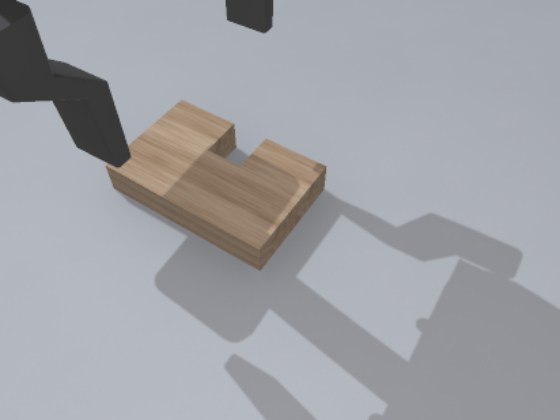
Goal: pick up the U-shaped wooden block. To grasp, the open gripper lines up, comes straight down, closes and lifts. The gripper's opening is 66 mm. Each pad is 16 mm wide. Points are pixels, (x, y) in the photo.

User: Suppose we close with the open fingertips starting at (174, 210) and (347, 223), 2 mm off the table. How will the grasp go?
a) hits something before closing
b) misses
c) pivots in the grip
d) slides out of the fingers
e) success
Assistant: a
